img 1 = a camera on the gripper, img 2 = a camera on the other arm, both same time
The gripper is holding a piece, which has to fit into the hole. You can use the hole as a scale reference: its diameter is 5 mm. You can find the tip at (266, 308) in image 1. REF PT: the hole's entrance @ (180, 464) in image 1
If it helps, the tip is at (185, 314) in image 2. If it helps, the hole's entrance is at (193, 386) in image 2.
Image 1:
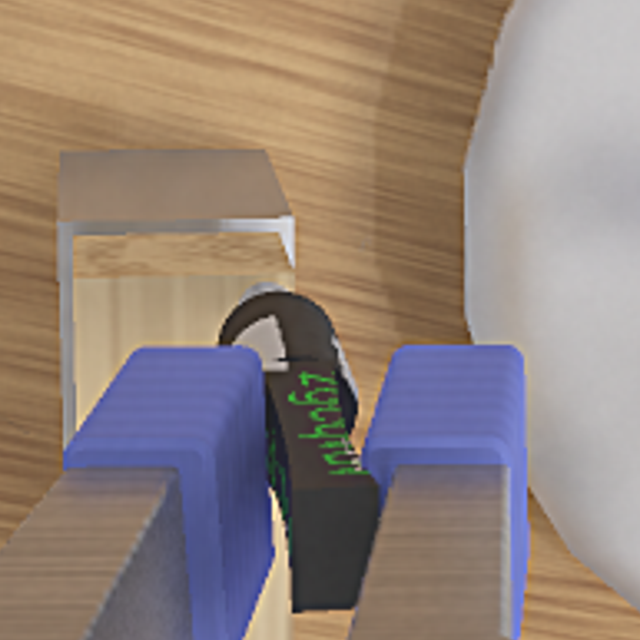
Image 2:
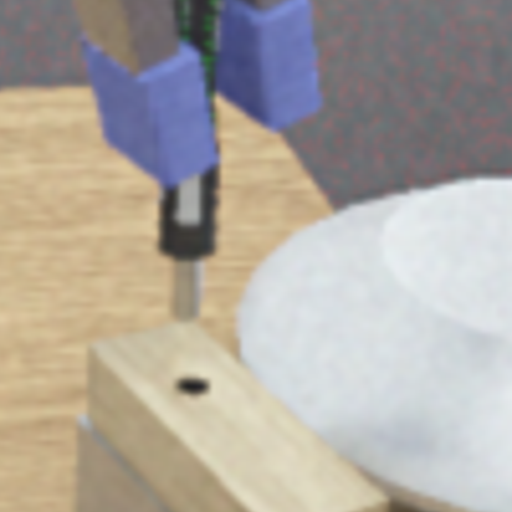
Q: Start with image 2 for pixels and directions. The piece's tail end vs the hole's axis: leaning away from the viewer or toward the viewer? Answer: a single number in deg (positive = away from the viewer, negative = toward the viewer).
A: 1
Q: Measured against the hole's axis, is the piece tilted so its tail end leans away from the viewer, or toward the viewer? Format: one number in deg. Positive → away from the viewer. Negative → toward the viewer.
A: 1
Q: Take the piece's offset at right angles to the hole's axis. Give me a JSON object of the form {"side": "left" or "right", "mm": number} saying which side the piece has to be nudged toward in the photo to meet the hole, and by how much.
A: {"side": "right", "mm": 1.7}
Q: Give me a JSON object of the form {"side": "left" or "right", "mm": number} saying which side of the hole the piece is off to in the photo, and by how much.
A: {"side": "left", "mm": 1.7}
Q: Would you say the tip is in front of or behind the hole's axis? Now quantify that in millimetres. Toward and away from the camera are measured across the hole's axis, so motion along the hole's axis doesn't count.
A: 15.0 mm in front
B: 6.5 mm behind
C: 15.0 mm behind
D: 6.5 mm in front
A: C
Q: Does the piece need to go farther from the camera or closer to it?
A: Closer to the camera, by 15.0 mm.
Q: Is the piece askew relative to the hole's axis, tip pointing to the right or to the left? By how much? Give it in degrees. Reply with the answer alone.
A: Right, 1°
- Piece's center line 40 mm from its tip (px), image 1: (319, 493)
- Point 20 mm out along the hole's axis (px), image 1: (194, 570)
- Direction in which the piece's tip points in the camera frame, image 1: [-0.27, -0.25, 0.93]
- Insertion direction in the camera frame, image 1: [-0.28, -0.28, 0.92]
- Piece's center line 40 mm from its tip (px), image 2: (193, 35)
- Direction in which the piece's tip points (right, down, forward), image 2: [-0.05, 0.78, 0.63]
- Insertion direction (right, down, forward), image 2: [-0.07, 0.77, 0.64]
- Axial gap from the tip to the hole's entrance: 2.3 mm
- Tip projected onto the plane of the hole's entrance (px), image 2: (184, 329)
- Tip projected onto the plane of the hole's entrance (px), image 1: (263, 299)
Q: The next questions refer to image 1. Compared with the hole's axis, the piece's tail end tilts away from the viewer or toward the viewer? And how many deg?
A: Toward, 2°
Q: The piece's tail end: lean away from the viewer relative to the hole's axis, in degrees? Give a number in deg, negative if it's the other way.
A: -2
